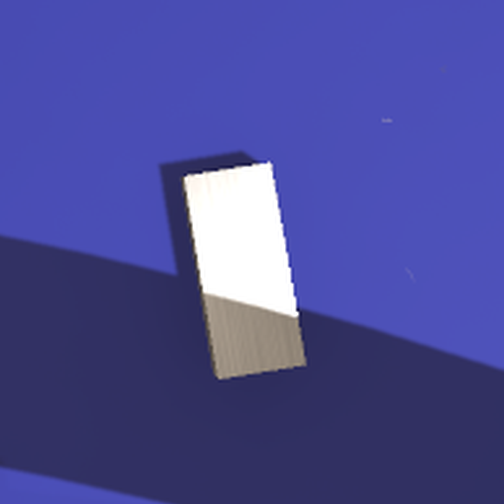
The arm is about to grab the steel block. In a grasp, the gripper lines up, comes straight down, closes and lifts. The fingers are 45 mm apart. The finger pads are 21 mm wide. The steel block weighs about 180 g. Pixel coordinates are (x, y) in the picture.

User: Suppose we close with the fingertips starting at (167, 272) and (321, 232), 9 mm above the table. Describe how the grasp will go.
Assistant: It's held firmly, and lifts cleanly.
